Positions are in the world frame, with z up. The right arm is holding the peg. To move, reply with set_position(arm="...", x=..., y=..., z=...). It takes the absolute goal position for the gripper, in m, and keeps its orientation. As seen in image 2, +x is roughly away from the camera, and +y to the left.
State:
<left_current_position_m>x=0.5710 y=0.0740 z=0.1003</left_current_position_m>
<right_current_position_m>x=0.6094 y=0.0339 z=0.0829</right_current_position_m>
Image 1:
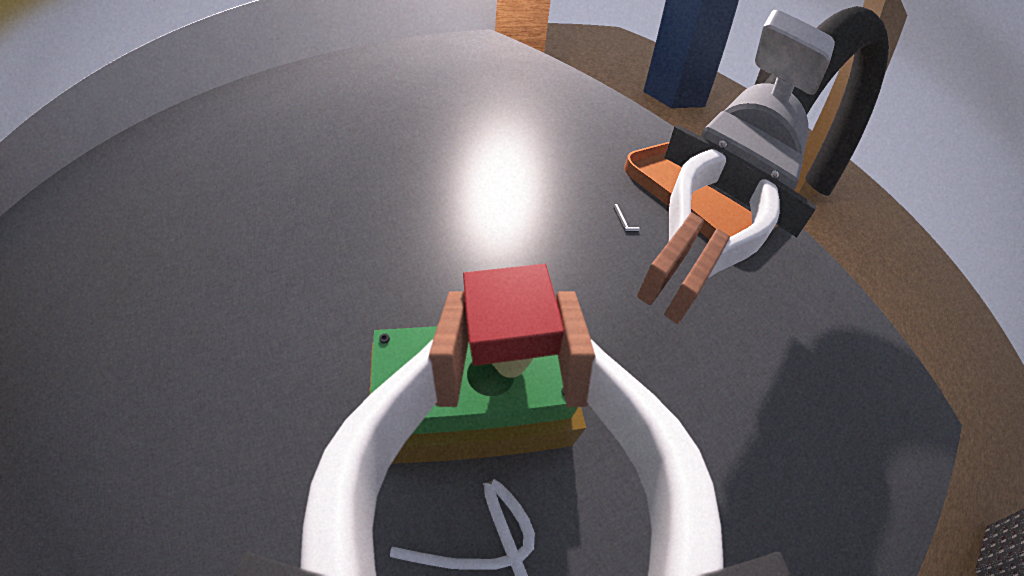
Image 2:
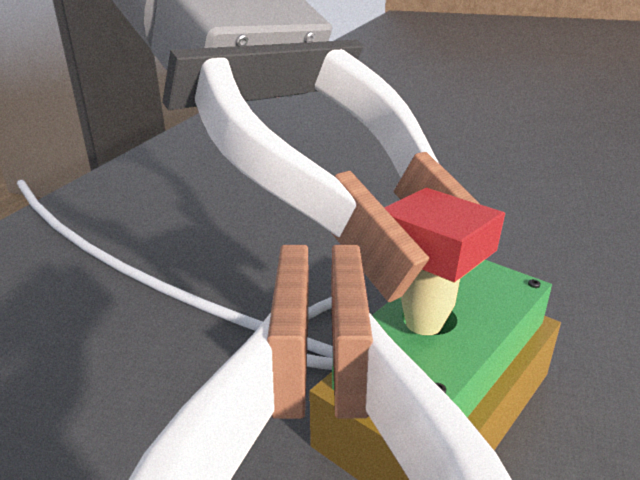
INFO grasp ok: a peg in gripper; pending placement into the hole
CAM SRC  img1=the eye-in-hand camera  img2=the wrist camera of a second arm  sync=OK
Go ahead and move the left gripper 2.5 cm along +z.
set_position(arm="left", x=0.5710, y=0.0740, z=0.1253)
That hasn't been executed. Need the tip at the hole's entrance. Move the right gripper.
set_position(arm="right", x=0.6180, y=0.0304, z=0.0798)
